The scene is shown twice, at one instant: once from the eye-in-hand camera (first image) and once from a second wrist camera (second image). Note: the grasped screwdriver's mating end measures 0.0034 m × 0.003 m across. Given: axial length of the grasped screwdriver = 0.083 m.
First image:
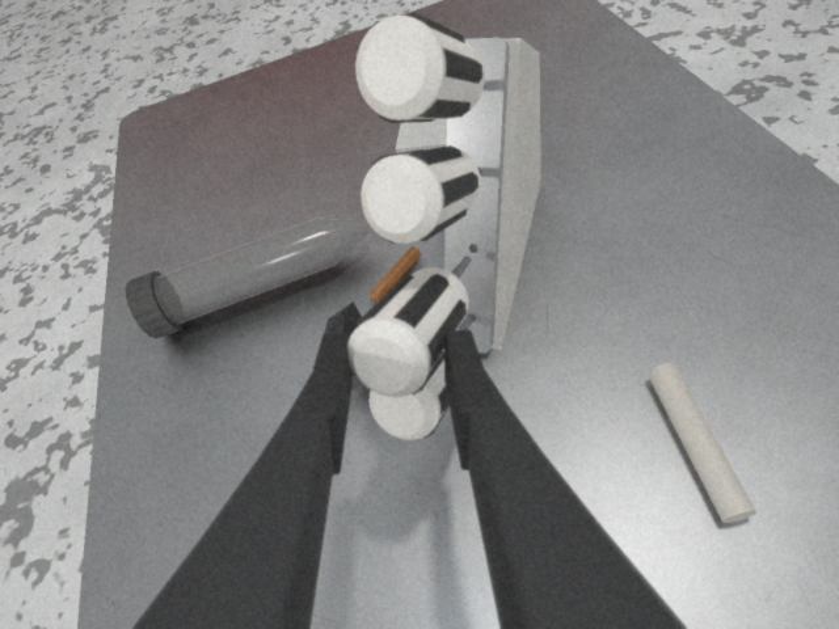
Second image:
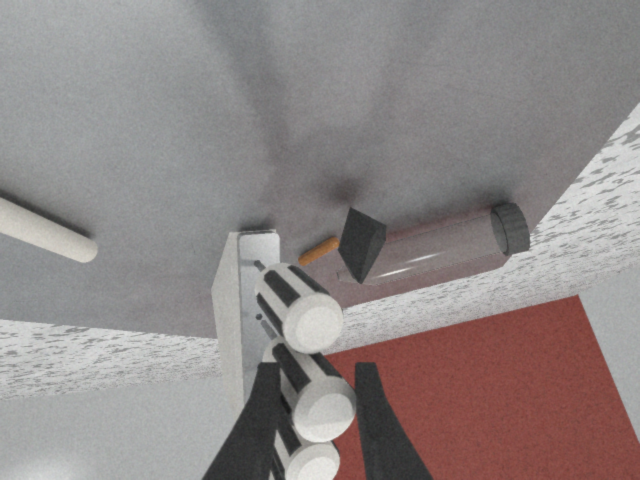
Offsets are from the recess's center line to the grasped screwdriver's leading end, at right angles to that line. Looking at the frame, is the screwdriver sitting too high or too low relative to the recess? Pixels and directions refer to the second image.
Too high
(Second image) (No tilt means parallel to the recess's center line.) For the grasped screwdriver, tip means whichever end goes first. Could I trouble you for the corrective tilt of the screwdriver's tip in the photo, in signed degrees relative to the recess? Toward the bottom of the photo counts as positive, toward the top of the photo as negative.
-4°
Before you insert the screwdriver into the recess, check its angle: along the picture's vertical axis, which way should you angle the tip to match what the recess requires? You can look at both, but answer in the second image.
Up
